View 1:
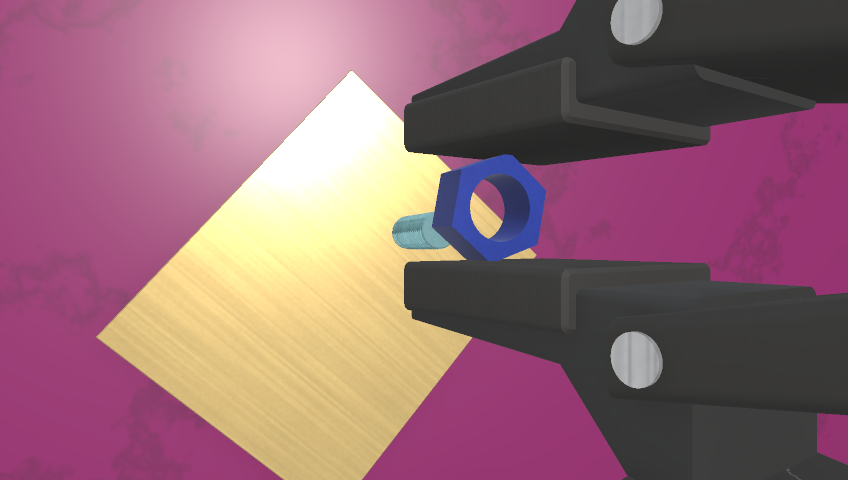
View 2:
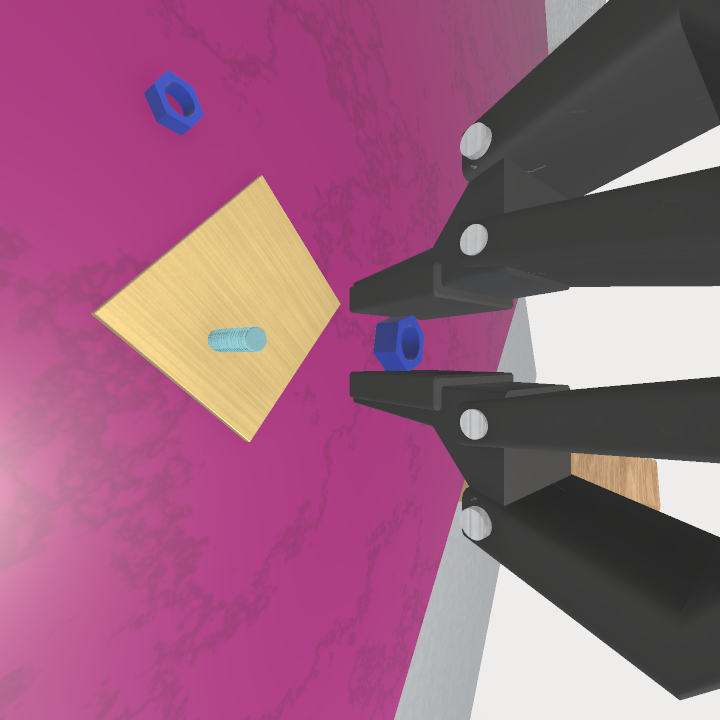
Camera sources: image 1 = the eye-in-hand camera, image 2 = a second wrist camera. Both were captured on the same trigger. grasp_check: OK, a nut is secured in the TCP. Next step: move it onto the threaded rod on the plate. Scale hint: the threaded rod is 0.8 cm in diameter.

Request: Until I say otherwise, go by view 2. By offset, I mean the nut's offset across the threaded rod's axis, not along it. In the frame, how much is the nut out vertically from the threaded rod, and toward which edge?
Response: 2.2 mm, toward the bottom edge
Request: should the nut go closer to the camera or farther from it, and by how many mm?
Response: closer to the camera, 10.1 mm
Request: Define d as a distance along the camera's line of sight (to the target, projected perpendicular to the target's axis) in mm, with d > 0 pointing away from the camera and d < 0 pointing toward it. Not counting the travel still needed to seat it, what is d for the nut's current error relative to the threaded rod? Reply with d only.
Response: 10.1
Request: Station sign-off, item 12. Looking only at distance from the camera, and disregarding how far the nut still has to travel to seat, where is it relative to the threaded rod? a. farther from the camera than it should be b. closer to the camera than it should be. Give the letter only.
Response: a
